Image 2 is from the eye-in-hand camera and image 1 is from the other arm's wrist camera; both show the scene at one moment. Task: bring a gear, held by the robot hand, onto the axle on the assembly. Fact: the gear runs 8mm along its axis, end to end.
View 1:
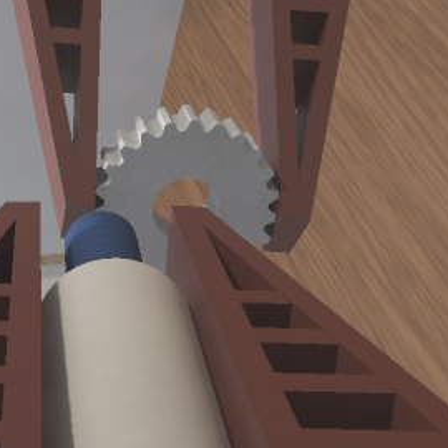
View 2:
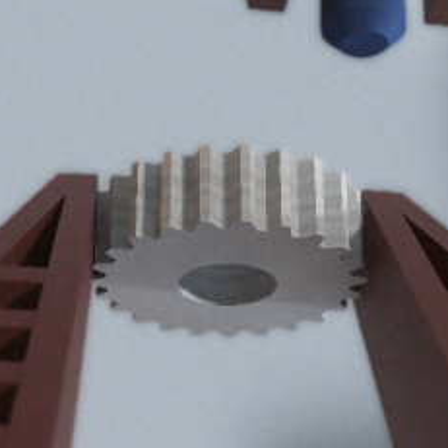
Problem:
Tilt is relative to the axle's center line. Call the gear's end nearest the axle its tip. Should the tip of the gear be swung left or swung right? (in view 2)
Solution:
It should be swung right.
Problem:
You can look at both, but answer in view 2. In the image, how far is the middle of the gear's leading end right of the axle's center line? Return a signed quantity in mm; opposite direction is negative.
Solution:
-14.0
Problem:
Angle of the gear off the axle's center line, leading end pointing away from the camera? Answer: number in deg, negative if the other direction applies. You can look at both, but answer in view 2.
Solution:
2
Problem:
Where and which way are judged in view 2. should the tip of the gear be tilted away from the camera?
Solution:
no
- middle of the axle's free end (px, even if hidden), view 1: (100, 239)
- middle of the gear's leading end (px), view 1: (185, 210)
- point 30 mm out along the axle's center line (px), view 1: (90, 168)
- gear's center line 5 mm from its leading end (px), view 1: (180, 197)
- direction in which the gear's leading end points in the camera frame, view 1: [0.02, 0.40, -0.92]
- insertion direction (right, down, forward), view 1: [0.00, 0.37, -0.93]
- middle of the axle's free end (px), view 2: (363, 45)
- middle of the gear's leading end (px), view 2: (227, 213)
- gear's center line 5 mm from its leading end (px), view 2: (227, 257)
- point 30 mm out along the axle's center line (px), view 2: (368, 307)
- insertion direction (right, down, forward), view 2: [0.06, -0.92, 0.40]
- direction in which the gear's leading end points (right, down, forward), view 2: [0.03, -0.90, 0.43]
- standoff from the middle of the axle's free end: 19.8 mm
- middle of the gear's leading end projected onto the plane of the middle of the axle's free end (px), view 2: (232, 48)
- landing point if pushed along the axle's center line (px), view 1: (205, 262)
